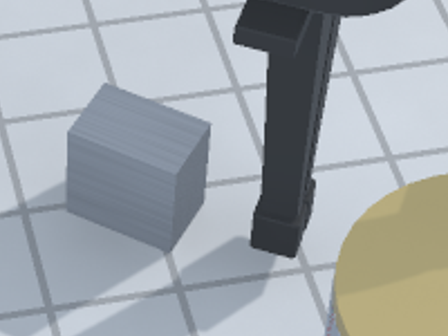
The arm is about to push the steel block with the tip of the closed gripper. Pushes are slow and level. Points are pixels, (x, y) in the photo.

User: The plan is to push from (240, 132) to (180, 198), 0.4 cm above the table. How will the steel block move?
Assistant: It slides, and turns clockwise by about 35° (seen from above).
